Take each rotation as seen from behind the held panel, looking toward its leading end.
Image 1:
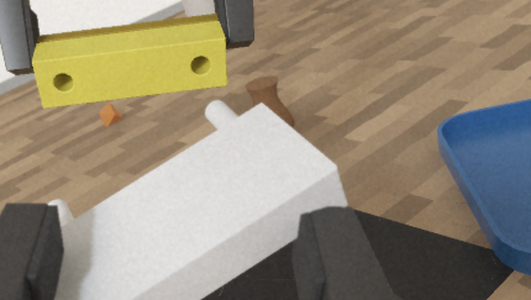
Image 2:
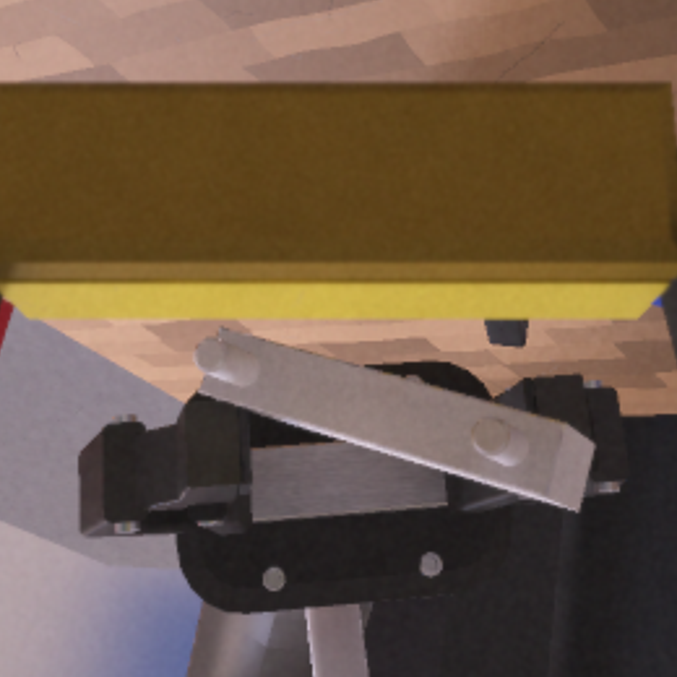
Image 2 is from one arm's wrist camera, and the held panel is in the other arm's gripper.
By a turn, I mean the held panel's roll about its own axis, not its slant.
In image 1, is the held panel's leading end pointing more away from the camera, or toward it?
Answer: Away

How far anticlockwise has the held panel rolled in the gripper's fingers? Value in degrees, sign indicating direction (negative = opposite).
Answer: 23

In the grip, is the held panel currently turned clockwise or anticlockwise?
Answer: Anticlockwise
